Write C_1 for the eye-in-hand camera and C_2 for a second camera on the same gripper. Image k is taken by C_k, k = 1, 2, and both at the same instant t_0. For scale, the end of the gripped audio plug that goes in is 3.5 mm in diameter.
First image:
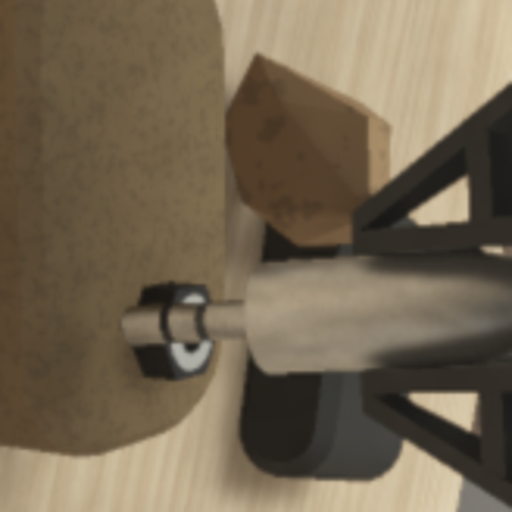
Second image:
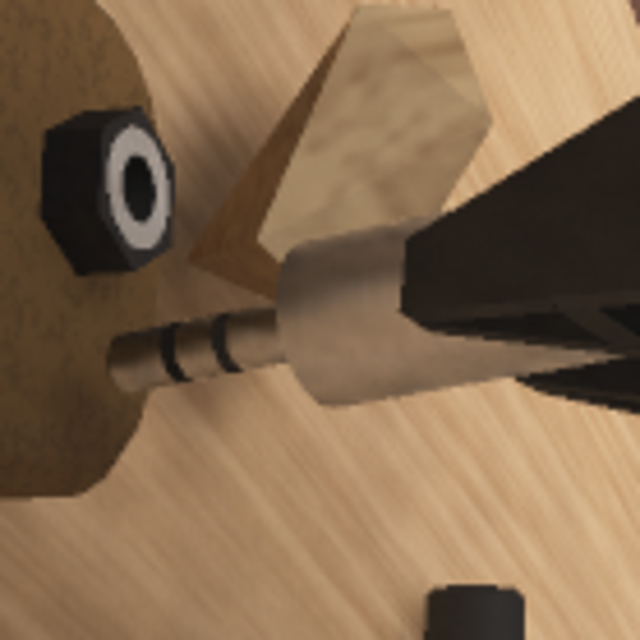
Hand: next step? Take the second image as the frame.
Tilt the gripped audio plug's rear end 7° down in the image and 6° farther from the camera, pivoting on its leading end. Move the gripped audio plug 10.4 mm up in the image and 4.8 mm farther from the camera. Then slide it straight in.
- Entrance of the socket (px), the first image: (192, 332)
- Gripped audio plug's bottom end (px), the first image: (127, 325)
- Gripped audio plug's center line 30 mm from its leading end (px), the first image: (442, 308)
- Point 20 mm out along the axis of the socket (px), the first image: (376, 352)
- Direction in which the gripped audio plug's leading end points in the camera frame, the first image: [-0.95, 0.03, 0.31]
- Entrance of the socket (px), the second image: (138, 188)
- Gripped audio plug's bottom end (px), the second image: (118, 364)
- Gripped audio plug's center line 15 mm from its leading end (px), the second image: (337, 321)
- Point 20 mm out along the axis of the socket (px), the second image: (447, 165)
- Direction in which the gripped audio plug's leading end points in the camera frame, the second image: [-0.90, 0.14, 0.40]
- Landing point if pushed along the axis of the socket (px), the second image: (113, 365)
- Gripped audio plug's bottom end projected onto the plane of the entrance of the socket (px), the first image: (124, 325)
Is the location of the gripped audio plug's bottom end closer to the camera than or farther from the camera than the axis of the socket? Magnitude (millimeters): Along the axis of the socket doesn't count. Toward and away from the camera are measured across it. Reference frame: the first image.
Closer, 11.4 mm
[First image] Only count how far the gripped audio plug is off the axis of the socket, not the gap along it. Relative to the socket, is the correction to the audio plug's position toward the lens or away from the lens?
Away from the lens
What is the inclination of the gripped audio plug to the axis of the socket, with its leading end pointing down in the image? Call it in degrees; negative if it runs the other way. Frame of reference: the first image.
8
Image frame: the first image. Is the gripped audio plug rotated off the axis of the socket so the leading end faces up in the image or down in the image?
Down
